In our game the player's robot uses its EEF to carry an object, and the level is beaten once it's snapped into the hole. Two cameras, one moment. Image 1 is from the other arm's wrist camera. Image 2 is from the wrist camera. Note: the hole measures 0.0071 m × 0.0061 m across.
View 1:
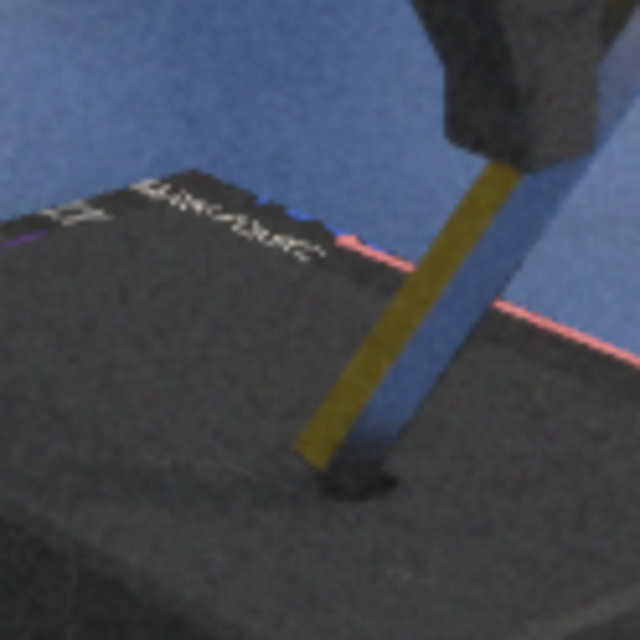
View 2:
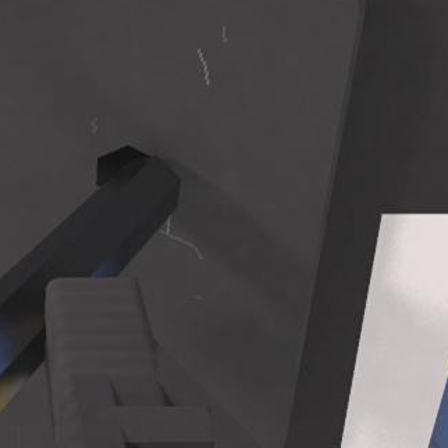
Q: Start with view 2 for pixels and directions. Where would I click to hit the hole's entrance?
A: (126, 172)

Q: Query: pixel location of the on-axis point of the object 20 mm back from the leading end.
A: (67, 271)

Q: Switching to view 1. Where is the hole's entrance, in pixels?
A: (352, 482)

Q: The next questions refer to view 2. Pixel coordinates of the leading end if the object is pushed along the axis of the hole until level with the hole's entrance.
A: (152, 171)

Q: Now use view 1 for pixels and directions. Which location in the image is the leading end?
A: (327, 471)

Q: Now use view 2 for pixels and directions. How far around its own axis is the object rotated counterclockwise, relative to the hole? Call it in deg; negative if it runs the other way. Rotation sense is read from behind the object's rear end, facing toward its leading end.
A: -1

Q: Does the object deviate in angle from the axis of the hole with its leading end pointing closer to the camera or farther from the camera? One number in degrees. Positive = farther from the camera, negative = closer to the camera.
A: 21

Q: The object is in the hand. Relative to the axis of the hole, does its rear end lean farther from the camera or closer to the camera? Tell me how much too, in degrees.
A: 21° closer

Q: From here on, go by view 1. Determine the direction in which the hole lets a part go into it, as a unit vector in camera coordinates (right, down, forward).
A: [-0.03, 0.88, 0.47]

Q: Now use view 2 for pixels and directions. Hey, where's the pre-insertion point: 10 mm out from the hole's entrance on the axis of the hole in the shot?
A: (138, 242)

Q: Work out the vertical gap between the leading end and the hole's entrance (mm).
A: 2

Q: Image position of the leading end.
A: (154, 182)

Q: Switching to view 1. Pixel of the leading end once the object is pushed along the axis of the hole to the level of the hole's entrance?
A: (326, 493)

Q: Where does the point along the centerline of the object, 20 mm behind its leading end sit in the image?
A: (490, 234)

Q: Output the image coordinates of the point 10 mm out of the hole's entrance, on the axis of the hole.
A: (359, 352)

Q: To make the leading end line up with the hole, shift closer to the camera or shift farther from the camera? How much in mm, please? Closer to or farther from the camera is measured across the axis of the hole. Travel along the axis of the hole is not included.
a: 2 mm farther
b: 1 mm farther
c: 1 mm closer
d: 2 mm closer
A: a
